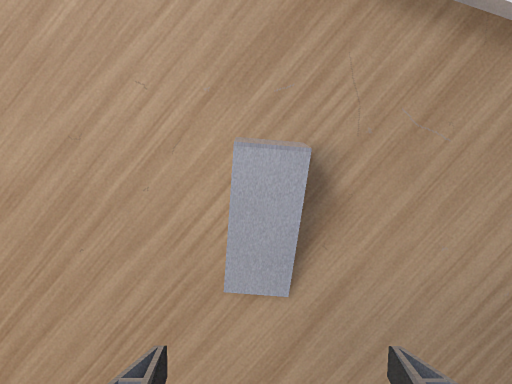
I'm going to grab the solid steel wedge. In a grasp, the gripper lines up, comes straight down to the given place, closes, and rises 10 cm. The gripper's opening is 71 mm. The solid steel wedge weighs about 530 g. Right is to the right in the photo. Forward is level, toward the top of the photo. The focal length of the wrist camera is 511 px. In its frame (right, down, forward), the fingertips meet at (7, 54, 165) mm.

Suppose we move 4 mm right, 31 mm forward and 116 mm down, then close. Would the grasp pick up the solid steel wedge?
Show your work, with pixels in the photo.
Open fingertips: (206, 200) and (339, 200)
Their height above the table: 11 mm
Way in: clear.
The fingers overlap it by 17 mm from their tips.
Width at the pads: 37 mm
Once gripped, the pads press on it head-on.
Weight: about 530 g
Center of mass: (265, 200), 1 mm horizontally from the middle of where it's gripped
The pads can hold that.
Answer: Yes
